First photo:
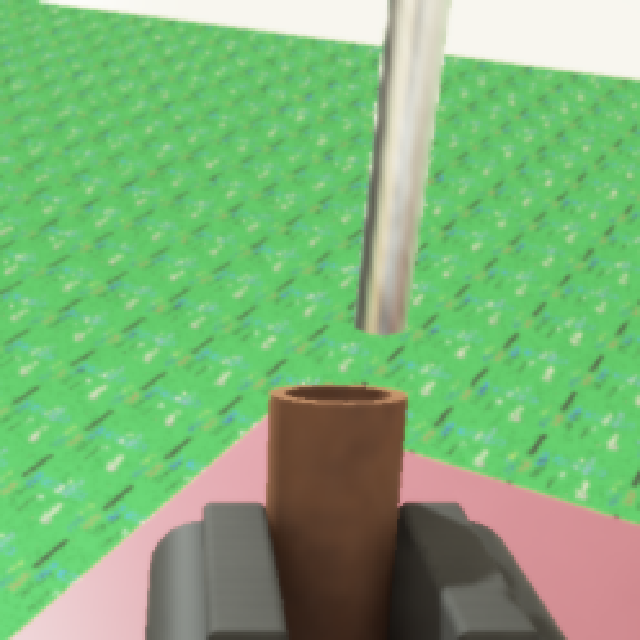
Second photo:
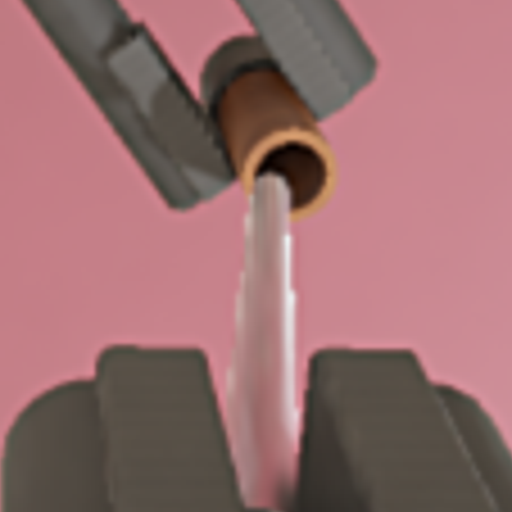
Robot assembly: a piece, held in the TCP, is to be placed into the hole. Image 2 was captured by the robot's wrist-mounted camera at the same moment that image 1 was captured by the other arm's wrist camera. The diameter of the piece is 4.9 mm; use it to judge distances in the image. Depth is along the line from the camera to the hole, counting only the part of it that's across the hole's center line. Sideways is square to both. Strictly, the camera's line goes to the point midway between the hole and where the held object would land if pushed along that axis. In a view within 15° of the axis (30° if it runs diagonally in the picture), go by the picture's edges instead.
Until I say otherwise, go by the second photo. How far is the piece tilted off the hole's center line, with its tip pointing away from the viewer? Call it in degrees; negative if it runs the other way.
14
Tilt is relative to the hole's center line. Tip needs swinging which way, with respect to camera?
Toward the camera.
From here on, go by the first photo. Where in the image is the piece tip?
[380, 325]
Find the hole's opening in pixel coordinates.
[338, 393]
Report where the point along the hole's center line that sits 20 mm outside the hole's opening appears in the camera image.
[351, 163]
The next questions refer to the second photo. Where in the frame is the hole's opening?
[290, 176]
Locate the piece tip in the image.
[268, 193]
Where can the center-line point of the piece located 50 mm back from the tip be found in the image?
[266, 253]
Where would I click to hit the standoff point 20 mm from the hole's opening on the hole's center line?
[313, 226]
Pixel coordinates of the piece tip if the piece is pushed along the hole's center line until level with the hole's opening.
[262, 178]
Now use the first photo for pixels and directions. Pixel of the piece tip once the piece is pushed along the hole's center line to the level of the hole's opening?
[374, 397]
